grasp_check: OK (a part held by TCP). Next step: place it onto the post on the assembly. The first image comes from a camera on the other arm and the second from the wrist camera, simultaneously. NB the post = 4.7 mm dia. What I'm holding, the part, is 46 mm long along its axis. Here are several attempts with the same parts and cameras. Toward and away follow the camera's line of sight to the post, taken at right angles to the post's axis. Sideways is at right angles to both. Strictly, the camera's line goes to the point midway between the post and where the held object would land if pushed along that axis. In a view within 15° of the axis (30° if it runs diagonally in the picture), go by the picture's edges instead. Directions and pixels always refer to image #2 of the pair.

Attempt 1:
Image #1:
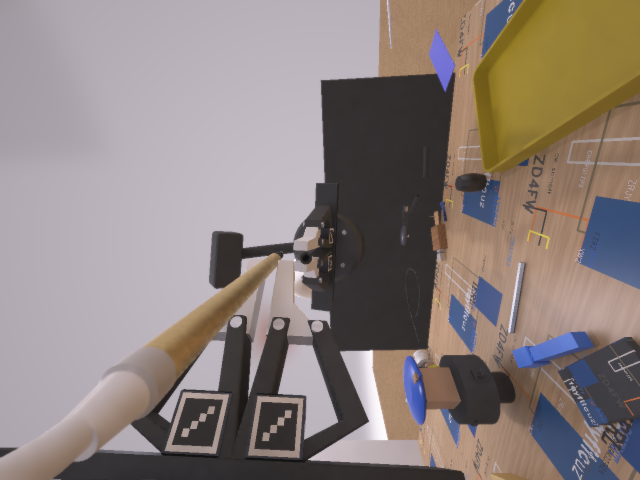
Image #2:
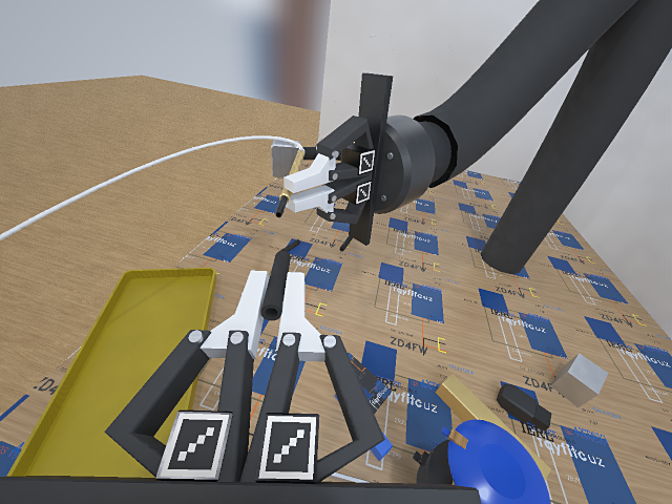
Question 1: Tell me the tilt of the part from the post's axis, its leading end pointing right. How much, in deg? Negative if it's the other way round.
-1
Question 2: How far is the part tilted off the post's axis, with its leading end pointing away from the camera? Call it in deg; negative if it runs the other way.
8
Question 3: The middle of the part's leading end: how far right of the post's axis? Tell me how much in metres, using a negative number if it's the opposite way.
0.009
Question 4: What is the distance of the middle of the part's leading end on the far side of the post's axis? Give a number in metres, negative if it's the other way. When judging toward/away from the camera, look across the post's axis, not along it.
0.012
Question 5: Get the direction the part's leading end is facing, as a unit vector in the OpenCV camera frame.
[-0.07, -0.47, 0.88]

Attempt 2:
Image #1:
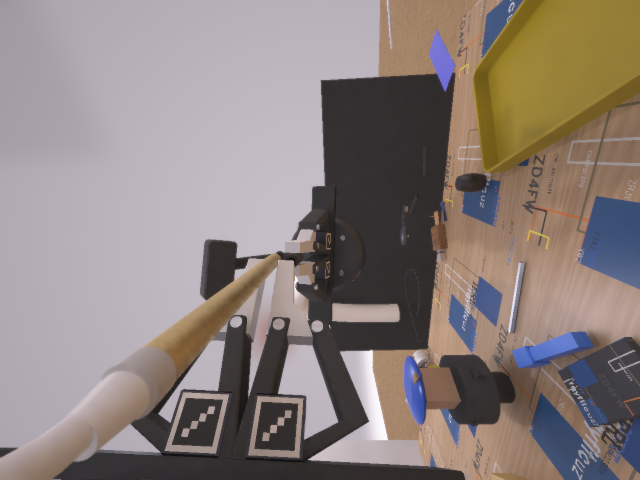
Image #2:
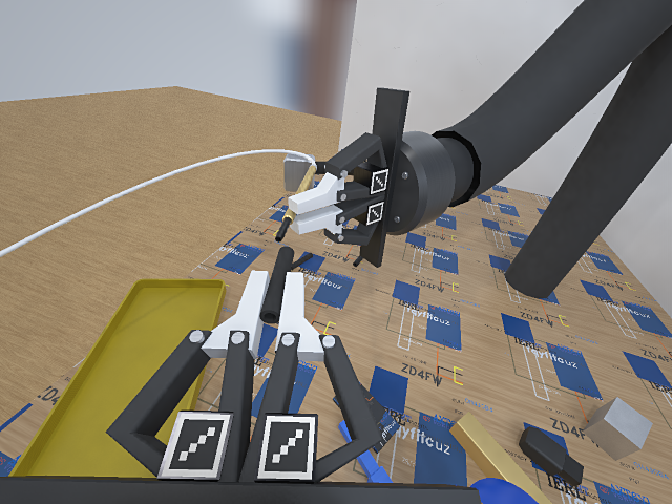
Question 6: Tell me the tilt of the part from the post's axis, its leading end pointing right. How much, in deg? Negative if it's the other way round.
-5
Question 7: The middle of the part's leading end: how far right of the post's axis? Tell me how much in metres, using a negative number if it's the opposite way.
0.007
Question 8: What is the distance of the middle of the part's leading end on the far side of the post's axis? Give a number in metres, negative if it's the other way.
0.004
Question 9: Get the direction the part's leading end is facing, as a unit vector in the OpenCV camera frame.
[0.00, -0.58, 0.81]

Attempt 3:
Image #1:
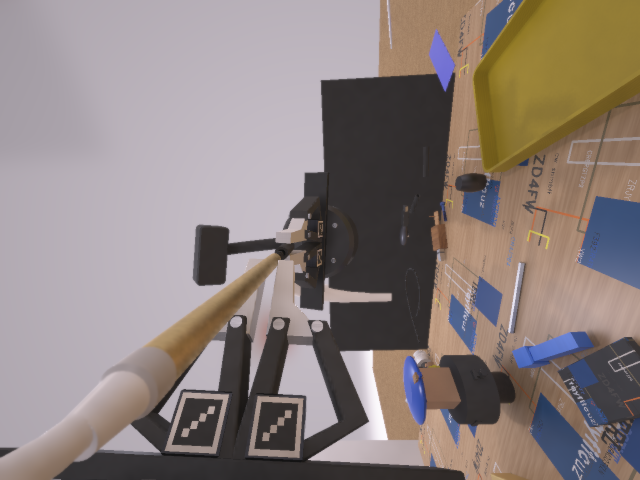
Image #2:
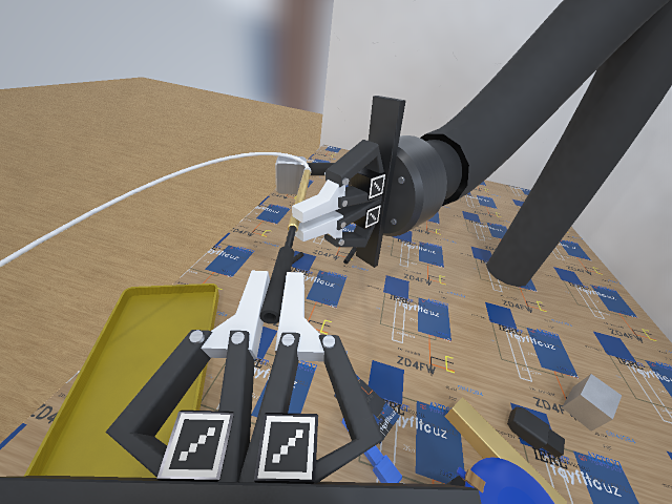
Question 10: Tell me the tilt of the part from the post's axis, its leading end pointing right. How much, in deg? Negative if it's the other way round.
0
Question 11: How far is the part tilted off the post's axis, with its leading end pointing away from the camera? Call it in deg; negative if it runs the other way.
0
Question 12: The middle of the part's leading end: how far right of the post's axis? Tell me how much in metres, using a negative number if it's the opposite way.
0.000
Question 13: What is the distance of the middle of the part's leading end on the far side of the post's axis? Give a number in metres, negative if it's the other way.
0.000
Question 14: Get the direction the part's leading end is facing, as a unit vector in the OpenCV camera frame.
[0.00, -0.58, 0.81]

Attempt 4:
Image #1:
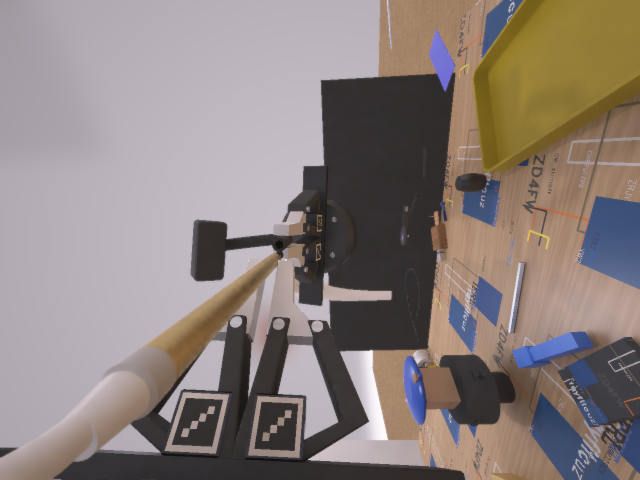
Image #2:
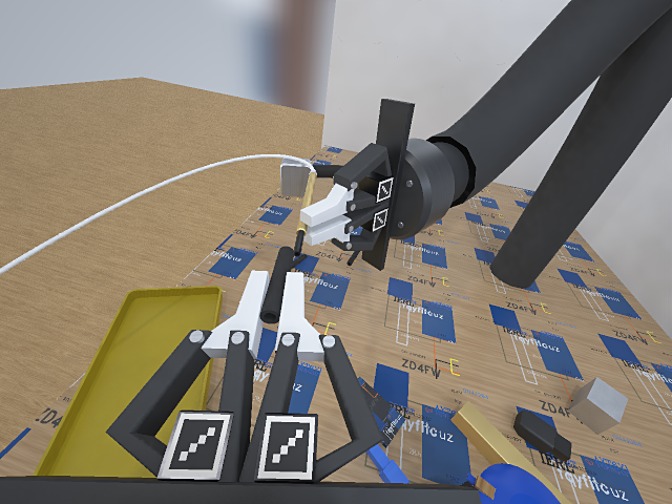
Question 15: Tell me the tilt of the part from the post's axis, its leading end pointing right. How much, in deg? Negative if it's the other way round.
0
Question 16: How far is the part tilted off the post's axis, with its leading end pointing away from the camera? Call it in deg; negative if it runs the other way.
0
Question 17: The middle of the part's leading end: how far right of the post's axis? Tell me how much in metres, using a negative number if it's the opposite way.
-0.006
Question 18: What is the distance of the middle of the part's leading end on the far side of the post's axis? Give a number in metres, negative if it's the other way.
0.000
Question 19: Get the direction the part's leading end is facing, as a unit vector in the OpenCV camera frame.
[0.00, -0.58, 0.81]

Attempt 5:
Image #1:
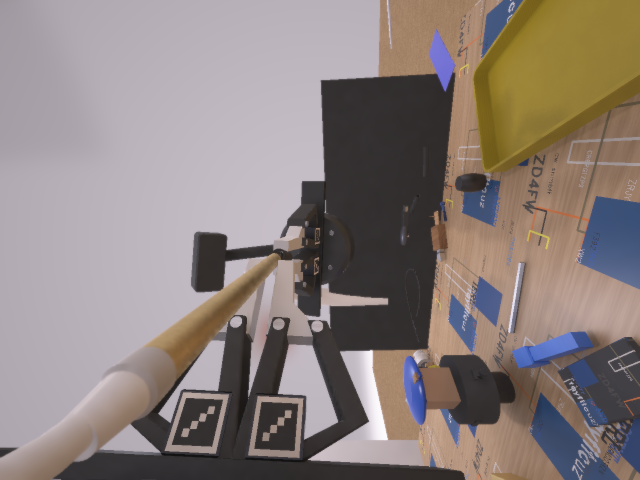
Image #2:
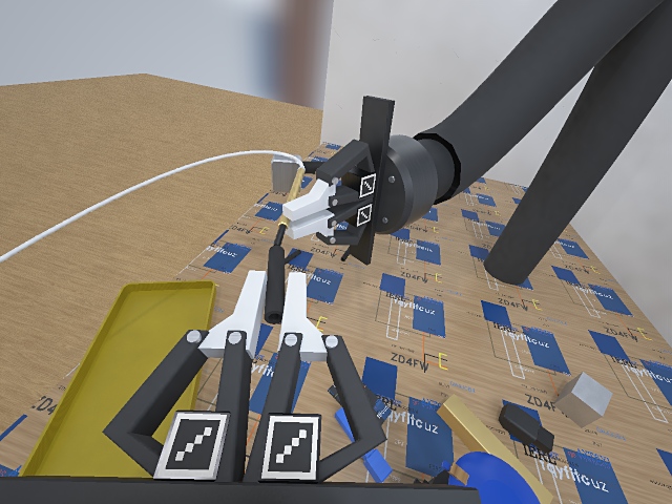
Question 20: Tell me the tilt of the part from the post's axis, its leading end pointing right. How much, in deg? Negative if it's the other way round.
-9
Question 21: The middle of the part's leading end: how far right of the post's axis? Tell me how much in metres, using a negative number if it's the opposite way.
0.001
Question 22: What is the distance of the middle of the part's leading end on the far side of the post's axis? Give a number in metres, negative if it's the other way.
-0.003
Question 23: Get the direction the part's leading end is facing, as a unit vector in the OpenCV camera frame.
[-0.15, -0.60, 0.79]
